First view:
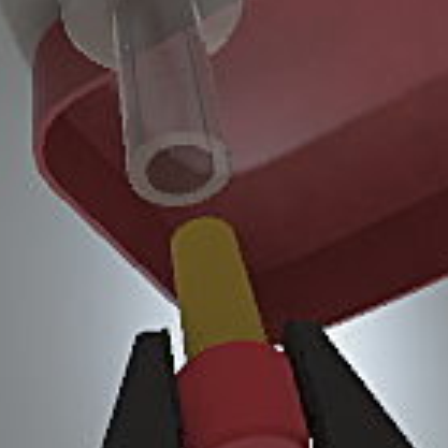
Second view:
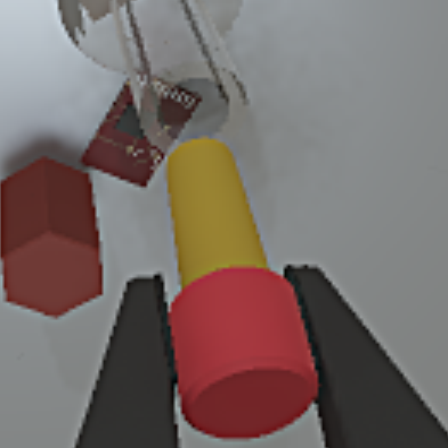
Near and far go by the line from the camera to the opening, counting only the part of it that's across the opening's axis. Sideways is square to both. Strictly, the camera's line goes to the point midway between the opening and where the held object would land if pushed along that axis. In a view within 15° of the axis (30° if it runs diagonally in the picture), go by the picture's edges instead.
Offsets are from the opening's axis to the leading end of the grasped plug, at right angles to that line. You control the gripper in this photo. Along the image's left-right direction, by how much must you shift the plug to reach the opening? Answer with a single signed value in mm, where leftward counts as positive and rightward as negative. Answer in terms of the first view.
+1.9 mm

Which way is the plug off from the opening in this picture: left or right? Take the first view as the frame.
right

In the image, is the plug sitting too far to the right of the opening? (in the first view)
Yes

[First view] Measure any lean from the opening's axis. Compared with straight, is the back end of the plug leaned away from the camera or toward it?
Toward the camera

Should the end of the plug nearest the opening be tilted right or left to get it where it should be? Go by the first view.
right

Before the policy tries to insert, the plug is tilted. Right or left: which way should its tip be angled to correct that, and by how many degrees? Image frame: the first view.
Right, 2 degrees
